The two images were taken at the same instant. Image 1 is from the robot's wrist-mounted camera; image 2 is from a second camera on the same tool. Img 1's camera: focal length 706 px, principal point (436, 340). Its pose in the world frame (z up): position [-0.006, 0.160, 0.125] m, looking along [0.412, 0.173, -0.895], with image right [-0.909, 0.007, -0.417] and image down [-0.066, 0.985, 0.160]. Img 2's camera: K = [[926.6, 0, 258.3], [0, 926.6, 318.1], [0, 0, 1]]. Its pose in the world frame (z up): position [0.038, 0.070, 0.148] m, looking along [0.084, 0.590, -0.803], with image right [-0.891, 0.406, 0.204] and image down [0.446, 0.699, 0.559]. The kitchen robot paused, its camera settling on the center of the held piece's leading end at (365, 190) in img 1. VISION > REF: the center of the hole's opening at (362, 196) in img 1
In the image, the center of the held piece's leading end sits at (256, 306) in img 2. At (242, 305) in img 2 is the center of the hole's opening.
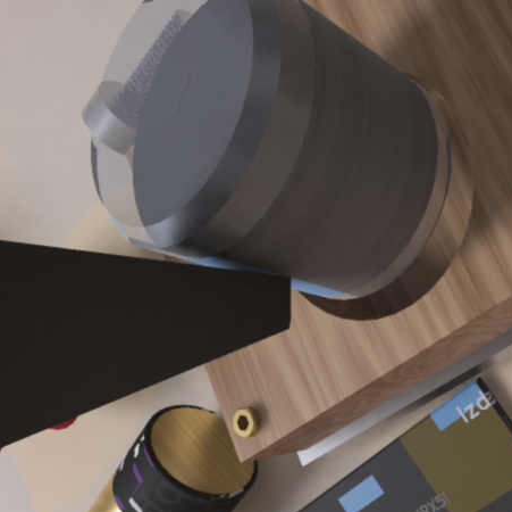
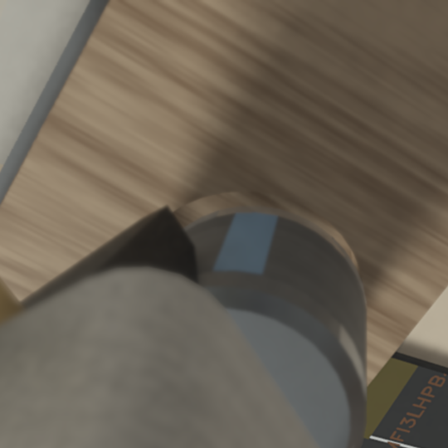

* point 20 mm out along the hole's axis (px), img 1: (275, 169)
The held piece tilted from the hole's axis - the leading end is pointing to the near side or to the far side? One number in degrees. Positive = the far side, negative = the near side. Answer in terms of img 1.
-8.2
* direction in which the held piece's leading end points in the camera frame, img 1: [0.58, 0.14, 0.80]
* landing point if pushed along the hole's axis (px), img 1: (375, 193)
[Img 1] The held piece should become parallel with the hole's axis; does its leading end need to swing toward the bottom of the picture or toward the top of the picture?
up
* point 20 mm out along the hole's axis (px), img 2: (247, 371)
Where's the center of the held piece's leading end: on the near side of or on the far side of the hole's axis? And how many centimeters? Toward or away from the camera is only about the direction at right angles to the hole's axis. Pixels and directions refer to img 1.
near side, 0.24 cm
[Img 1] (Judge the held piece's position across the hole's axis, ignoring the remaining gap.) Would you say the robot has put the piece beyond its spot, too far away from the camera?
No
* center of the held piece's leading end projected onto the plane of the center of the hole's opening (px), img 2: (256, 298)
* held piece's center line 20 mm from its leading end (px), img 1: (264, 143)
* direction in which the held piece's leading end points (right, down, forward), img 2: [0.11, -0.42, 0.90]
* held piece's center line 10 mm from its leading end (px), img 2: (249, 333)
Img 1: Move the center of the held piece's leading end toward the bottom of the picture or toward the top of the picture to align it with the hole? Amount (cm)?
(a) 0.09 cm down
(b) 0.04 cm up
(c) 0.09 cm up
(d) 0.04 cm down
a
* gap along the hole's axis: 0.28 cm
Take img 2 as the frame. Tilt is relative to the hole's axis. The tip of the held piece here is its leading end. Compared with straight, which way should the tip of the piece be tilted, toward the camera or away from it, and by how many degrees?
Toward the camera, 4.9°
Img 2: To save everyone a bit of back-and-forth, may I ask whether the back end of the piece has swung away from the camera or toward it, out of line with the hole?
Toward
